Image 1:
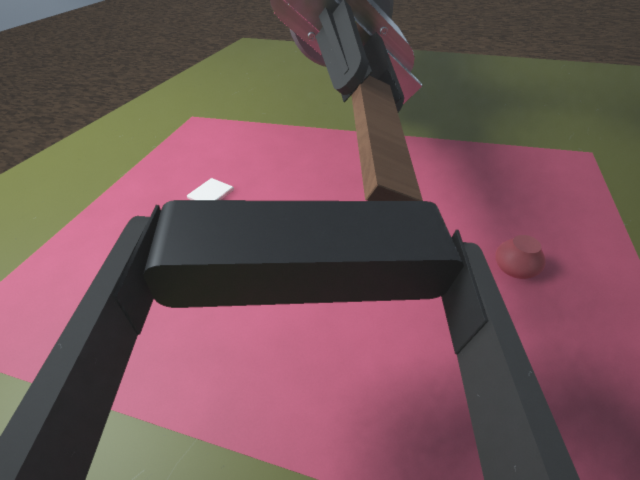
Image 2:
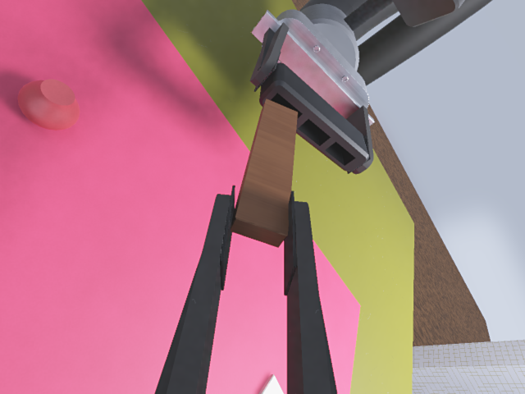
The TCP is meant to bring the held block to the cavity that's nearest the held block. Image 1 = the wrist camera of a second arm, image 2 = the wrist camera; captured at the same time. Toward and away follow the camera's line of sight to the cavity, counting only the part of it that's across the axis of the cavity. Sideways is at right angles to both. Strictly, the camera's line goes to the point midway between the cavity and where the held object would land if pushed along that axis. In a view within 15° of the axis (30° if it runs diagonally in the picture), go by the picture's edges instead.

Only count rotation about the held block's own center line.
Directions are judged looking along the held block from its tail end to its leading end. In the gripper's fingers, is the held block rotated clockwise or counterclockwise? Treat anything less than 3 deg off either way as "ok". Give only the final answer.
clockwise

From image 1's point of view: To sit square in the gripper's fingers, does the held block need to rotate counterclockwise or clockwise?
clockwise

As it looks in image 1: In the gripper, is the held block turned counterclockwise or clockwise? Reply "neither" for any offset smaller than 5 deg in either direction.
counterclockwise
